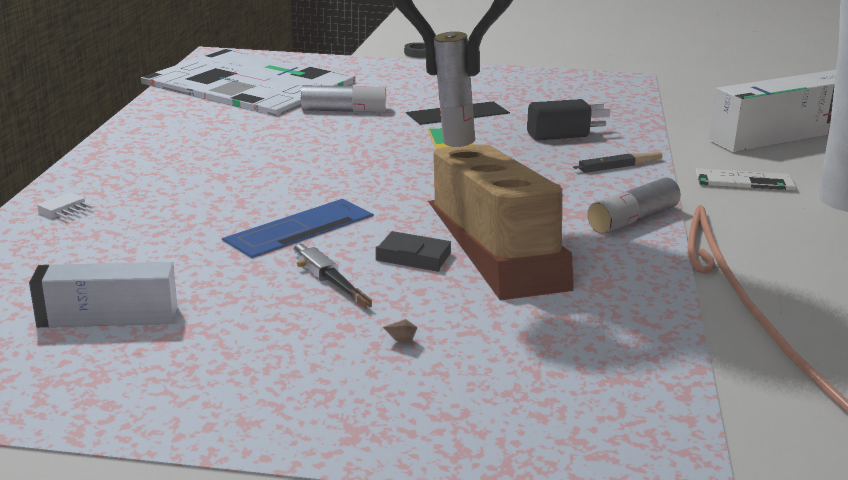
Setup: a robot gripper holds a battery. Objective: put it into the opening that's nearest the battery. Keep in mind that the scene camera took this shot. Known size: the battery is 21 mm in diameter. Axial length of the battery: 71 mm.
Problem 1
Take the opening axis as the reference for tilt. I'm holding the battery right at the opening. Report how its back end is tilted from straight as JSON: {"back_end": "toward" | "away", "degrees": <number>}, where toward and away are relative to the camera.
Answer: {"back_end": "toward", "degrees": 11}
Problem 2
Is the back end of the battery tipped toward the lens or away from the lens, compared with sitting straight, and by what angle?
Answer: Toward the lens, 11°
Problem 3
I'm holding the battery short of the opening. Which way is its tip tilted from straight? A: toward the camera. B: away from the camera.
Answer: B
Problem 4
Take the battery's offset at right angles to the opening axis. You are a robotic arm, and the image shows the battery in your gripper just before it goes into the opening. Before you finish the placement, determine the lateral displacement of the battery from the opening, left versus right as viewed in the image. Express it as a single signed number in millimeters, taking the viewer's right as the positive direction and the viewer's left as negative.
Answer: -5.2 mm
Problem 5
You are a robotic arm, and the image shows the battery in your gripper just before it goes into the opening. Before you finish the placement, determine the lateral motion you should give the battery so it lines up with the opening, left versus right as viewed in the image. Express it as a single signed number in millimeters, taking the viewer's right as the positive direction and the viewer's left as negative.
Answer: +5.2 mm
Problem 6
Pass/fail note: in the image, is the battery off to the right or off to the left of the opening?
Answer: Off to the left
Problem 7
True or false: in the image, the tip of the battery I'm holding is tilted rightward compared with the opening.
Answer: True
